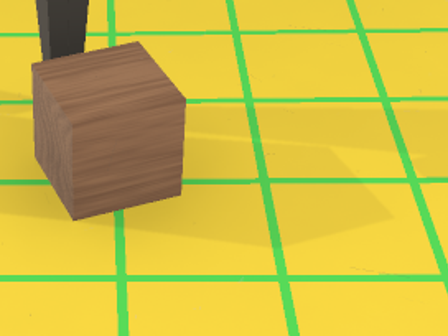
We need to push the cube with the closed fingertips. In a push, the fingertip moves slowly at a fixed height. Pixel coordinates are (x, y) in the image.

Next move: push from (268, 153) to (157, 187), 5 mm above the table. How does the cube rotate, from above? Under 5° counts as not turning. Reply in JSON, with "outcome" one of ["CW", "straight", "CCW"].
{"outcome": "CW"}
